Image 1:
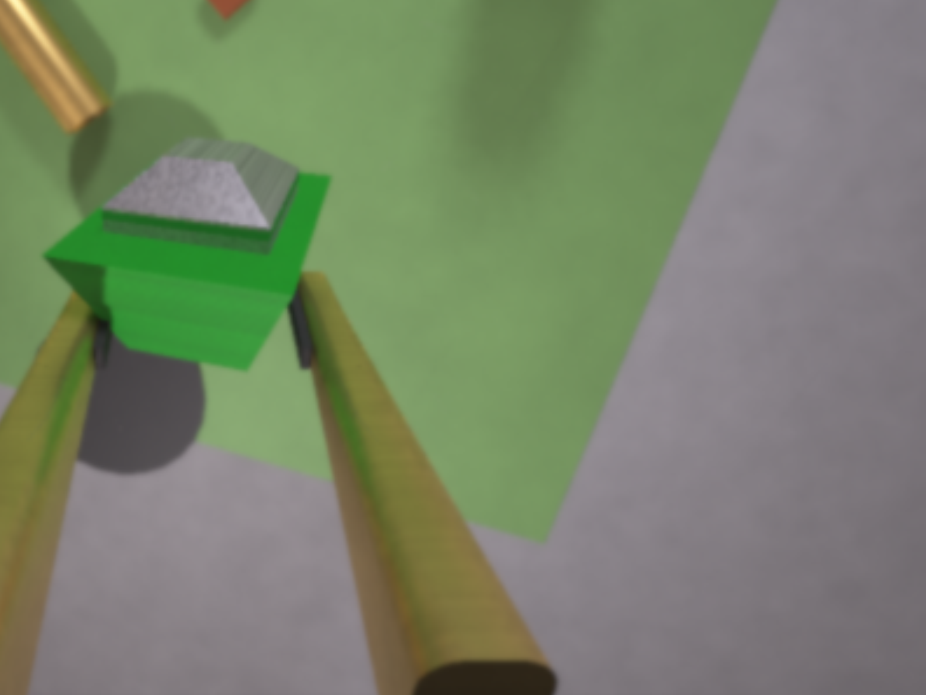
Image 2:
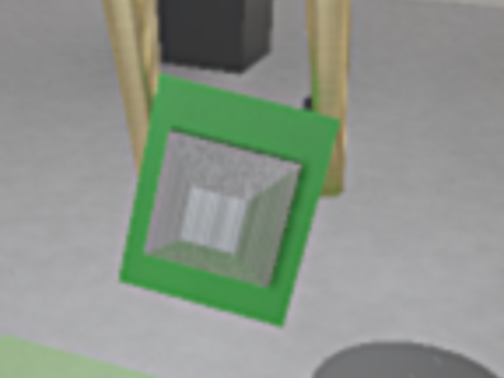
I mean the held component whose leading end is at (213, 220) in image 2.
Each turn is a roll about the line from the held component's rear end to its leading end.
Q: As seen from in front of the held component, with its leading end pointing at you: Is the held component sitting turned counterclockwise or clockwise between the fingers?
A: clockwise
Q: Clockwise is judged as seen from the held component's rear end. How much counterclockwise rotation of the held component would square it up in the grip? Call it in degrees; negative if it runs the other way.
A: -18
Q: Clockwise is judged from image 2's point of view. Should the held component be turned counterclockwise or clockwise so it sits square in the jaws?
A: counterclockwise
